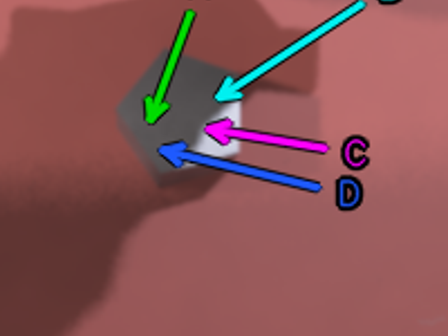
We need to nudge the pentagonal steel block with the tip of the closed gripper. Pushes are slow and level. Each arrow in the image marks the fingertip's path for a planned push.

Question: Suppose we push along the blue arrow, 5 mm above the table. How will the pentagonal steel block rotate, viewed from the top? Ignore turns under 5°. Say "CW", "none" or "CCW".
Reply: CW
